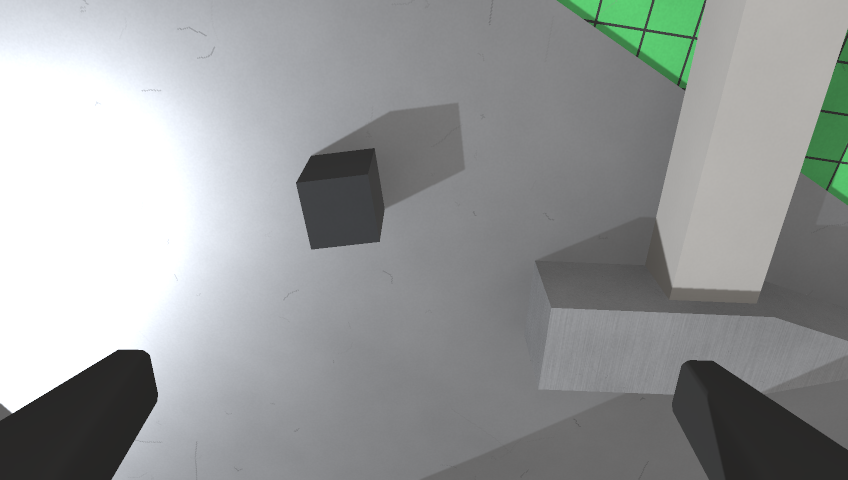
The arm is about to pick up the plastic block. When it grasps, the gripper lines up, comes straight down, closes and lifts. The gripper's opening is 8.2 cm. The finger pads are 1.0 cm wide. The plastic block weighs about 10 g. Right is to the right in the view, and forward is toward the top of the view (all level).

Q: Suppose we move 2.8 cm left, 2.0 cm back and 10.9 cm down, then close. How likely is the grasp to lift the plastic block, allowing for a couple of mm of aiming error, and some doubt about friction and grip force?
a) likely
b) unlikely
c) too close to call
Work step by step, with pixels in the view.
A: Open fingertips: (213, 216) and (460, 221)
Their height above the table: 0.5 cm
Way in: clear.
The fingers overlap it by 2.0 cm from their tips.
Width at the pads: 2.1 cm
Once gripped, the pads press on it head-on.
Weight: about 10 g
Center of mass: (343, 197), 1.0 cm horizontally from the middle of where it's gripped
The pads can hold that.
Answer: a
